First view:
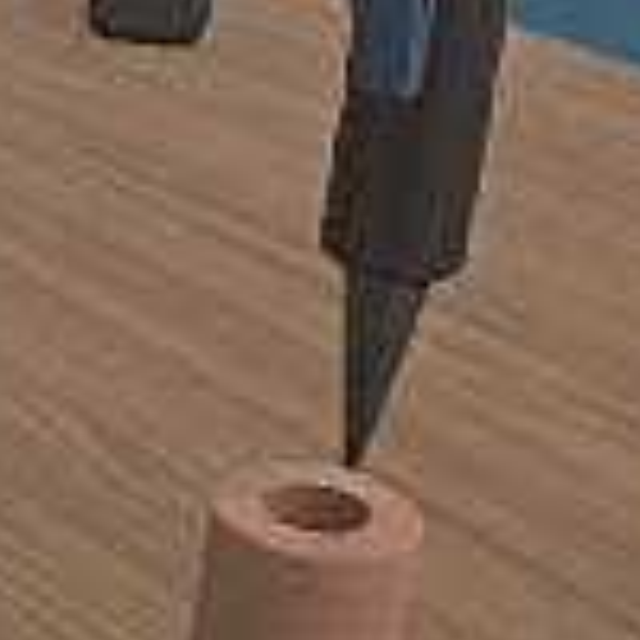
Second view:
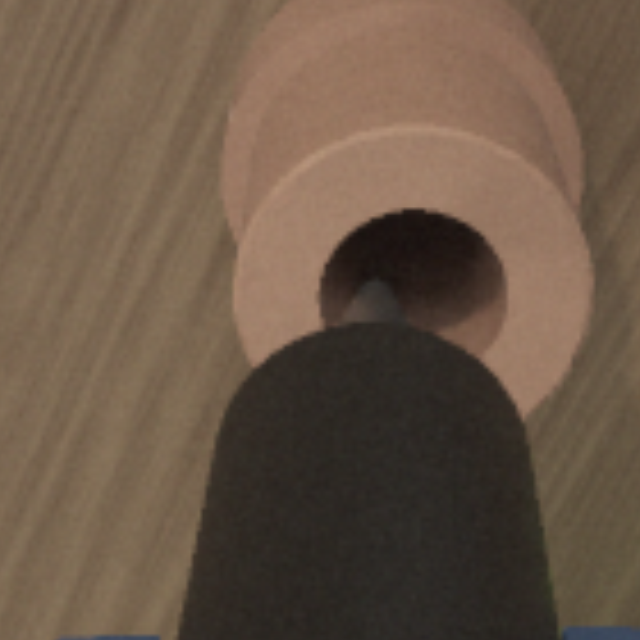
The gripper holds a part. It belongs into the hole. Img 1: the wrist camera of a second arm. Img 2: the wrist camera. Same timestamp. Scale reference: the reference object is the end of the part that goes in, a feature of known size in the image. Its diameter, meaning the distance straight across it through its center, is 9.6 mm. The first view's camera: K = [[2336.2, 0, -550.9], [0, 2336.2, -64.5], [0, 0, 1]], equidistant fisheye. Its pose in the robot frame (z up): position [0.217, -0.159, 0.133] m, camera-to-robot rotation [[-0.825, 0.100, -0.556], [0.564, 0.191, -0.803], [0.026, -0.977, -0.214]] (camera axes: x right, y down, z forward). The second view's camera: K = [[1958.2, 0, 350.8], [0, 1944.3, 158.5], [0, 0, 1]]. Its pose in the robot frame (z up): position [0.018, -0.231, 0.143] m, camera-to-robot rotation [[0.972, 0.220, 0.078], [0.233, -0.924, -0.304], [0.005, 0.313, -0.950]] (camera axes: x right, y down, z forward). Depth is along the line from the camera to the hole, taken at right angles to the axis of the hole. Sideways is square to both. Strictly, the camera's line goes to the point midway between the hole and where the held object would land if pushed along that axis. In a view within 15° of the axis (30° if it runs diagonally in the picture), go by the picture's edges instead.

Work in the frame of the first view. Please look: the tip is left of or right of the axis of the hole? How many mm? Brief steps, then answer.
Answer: Tip at (351, 465), hole at (317, 508)
Gap along the axis ≈ 4.3 mm
Pushed straight in, it lands at (344, 505)
Its miss has a component of 25.5 px right
Scale that way ≈ 9.85 px/mm
Offset = 25.5 / 9.85 = 2.6 mm
So: Right, 2.6 mm

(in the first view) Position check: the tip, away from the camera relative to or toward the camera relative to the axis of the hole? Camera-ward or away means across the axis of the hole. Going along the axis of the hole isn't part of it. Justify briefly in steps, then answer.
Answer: The first view: tip at (351, 465), hole at (317, 508)
The second view: tip at (375, 295), hole at (413, 298)
Let g be the gap along the axis, d the offset away from the first view's camera, and s the offset to the right in the first view
s ≈ 2.6 mm
In the first view it looks 4.6 mm out along the axis: 0.91 g + 0.42 d = 4.6
In the second view it looks -2.2 mm across the axis (right is positive): -0.98 d - 0.21 s = -2.2
Solving: g = 4.3 mm, d = 1.7 mm
So: Away

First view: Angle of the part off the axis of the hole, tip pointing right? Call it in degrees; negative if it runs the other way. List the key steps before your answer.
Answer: Tip at (351, 465)
30 mm back along its center line: (404, 177)
If it were straight, that would be at (395, 177)
The difference has a component of 8.8 px right
At about 10.27 px/mm, that's 8.8 / 10.27 = 0.9 mm
Its rear end leans asin(0.9 / 30) = 2° that way, so its tip points left
So: -2

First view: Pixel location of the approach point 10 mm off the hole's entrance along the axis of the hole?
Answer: (333, 416)

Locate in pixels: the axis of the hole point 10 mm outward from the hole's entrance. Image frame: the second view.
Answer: (420, 367)

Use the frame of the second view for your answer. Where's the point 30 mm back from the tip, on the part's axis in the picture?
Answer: (370, 546)

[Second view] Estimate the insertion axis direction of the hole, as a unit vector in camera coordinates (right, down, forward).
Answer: [-0.01, -0.31, 0.95]

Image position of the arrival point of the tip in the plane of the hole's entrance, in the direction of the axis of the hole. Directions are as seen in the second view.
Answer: (373, 268)
